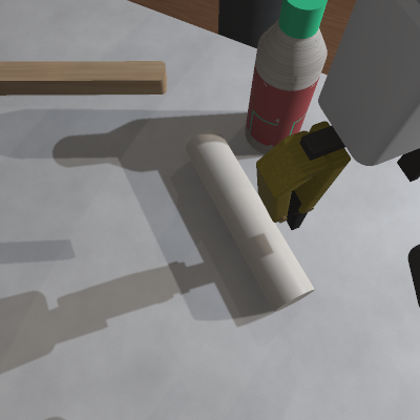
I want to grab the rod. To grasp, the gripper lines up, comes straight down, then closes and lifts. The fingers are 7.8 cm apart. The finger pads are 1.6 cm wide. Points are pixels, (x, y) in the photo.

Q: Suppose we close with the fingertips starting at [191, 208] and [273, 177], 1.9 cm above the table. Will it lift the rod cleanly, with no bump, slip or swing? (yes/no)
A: yes
